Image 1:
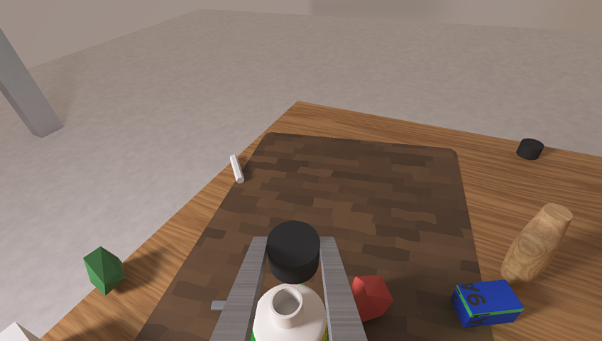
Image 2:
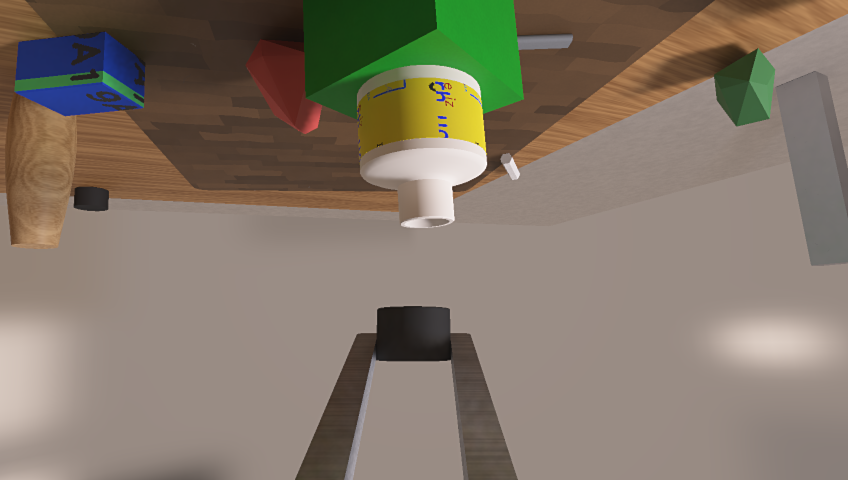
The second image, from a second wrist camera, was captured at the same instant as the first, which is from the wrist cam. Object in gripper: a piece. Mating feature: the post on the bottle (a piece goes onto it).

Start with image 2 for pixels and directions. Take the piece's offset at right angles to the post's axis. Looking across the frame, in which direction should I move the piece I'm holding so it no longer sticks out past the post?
To the right.
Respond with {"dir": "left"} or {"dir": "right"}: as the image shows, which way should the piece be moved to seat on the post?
{"dir": "right"}
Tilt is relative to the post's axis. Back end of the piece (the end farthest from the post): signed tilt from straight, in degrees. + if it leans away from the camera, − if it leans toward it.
-4.3°
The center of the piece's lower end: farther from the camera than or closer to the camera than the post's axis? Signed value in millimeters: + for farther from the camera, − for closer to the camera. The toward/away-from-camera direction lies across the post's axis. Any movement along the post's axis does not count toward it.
5.7
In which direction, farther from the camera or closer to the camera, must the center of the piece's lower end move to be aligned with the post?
closer
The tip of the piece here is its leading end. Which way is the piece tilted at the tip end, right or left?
Right
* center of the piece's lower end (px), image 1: [293, 261]
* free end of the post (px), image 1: [286, 301]
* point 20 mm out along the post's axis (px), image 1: [282, 280]
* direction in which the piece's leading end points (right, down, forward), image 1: [0.00, 0.72, 0.69]
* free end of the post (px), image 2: [427, 223]
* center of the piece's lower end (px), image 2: [413, 308]
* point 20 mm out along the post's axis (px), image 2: [431, 285]
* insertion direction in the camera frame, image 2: [-0.06, -0.99, 0.15]
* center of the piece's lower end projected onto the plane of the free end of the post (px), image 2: [408, 227]
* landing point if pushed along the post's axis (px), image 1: [298, 290]
